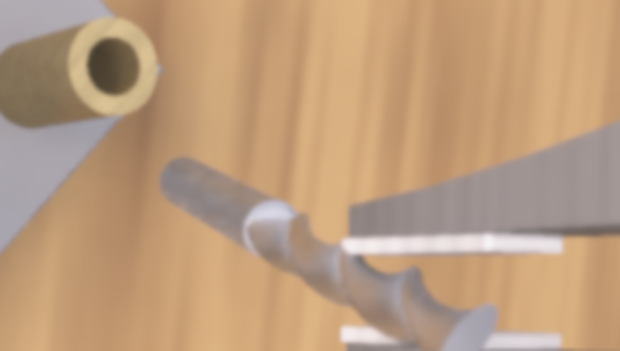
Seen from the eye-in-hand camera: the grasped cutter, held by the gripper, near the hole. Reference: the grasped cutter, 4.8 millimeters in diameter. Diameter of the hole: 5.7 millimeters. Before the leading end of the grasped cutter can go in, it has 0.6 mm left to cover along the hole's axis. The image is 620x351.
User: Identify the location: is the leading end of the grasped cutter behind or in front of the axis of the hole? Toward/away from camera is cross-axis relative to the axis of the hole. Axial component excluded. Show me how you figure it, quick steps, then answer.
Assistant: Leading end at (182, 181), hole at (113, 66)
Gap along the axis ≈ 0.6 mm
Pushed straight in, it lands at (179, 181)
Its miss has a component of 48.3 px away from the viewer
Scale that way ≈ 9.31 px/mm
Offset = 48.3 / 9.31 = 5.2 mm
So: behind

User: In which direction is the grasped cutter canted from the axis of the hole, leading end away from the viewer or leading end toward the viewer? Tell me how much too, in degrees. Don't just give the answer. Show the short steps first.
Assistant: Leading end at (182, 181)
50 mm back along its center line: (343, 269)
If it were straight, that would be at (495, 158)
The difference has a component of 149.7 px toward the viewer
At about 11.75 px/mm, that's 149.7 / 11.75 = 12.7 mm
Its tail end leans asin(12.7 / 50) = 15° that way, so its leading end points away from the viewer
So: away, 15 deg
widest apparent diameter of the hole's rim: 60 px
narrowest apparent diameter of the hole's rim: 53 px
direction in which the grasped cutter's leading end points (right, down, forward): [-0.27, -0.21, 0.94]
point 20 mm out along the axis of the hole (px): (210, 44)
